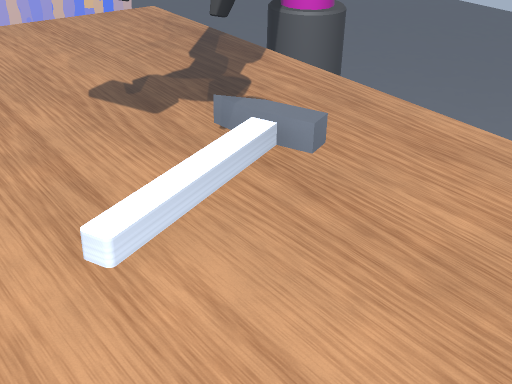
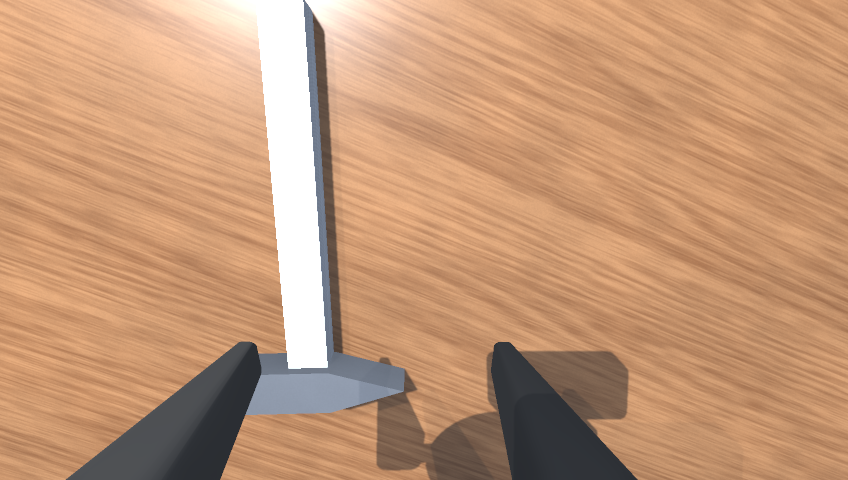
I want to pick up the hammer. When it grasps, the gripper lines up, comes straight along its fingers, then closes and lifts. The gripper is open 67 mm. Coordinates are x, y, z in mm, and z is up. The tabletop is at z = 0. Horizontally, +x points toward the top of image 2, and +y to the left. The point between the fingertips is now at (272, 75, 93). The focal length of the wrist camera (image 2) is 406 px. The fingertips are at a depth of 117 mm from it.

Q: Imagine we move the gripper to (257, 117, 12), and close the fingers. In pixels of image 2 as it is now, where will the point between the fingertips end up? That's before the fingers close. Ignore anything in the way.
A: (305, 304)

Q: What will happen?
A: It's held firmly, and lifts cleanly.
